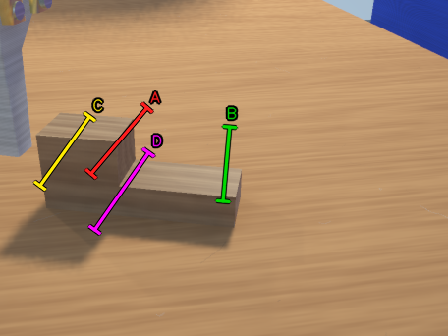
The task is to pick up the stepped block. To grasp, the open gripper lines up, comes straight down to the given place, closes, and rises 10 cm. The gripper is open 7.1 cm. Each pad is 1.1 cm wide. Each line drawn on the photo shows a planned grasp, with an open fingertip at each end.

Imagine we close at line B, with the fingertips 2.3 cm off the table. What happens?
The fingers miss it, and close on air.
